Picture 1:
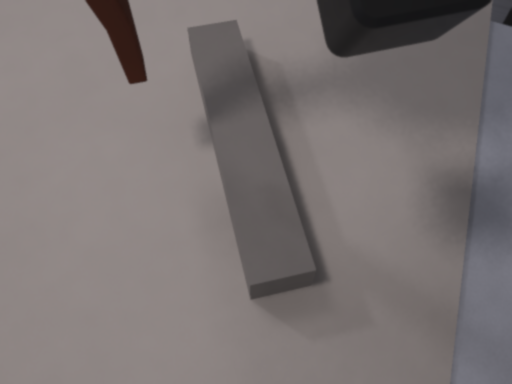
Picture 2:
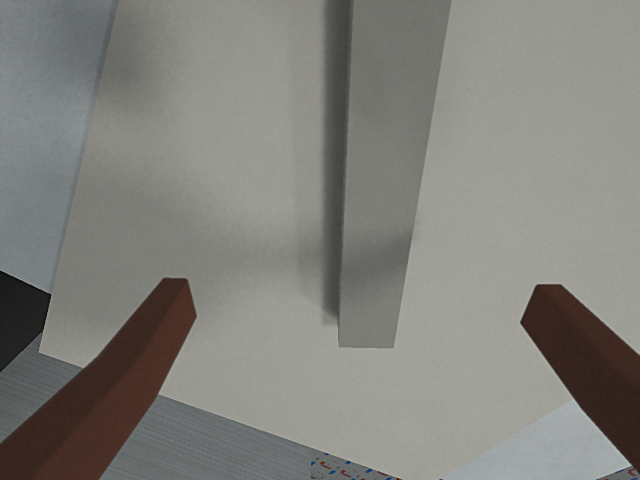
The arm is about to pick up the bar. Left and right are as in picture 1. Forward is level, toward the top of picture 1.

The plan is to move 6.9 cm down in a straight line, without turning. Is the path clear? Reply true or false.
false
